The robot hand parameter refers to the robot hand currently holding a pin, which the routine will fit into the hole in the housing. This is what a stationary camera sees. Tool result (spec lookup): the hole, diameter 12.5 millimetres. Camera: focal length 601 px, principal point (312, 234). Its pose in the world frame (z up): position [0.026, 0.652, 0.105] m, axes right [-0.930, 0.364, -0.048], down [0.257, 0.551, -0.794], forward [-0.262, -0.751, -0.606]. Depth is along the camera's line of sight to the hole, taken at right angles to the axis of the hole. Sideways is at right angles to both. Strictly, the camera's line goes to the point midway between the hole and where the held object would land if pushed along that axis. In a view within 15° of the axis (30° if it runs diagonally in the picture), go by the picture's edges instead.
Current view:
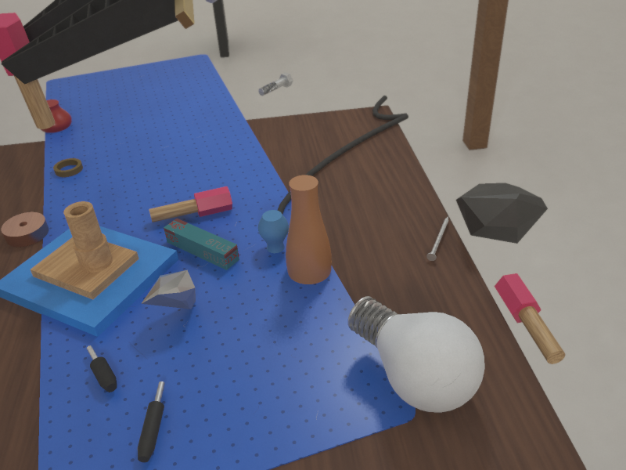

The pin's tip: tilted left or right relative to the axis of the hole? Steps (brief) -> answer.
Tip at (45, 123)
50 mm back along its center line: (16, 54)
If it were straight, that would be at (19, 50)
The difference has a component of 4.9 px left
At about 1.76 px/mm, that's 4.9 / 1.76 = 2.8 mm
Its top leans asin(2.8 / 50) = 3° that way, so its tip points right
Final answer: Right
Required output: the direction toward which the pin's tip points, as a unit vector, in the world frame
[-0.04, -0.13, -0.99]
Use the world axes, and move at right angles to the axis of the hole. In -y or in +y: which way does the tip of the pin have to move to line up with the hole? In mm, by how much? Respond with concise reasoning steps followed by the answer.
Move right ≈ 1.8 mm, along [-0.99, -0.10, 0.00]
Move away from the camera ≈ -2.7 mm, along [0.10, -0.99, 0.00]
y: 1.8 × -0.1 + -2.7 × -0.99 = 2.5 mm
Final answer: +y, 2.5 mm
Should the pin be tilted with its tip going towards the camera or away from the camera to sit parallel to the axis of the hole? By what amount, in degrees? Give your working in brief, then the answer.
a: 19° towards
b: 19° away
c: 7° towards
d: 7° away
Tip at (45, 123)
50 mm back along its center line: (16, 54)
If it were straight, that would be at (19, 50)
The difference has a component of 3.2 px towards the camera
At about 0.53 px/mm, that's 3.2 / 0.53 = 6.0 mm
Its top leans asin(6.0 / 50) = 7° that way, so its tip points away from the camera
Final answer: c
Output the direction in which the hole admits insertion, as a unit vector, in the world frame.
[0.00, 0.00, -1.00]
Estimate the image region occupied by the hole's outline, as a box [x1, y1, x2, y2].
[69, 204, 87, 214]
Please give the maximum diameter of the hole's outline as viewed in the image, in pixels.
18 px
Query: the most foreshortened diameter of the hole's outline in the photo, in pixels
9 px
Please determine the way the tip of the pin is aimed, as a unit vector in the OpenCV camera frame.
[0.04, 0.71, 0.71]
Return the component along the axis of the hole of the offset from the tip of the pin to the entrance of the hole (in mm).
68.4 mm
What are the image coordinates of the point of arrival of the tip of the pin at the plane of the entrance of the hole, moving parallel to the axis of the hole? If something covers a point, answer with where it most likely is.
(75, 208)
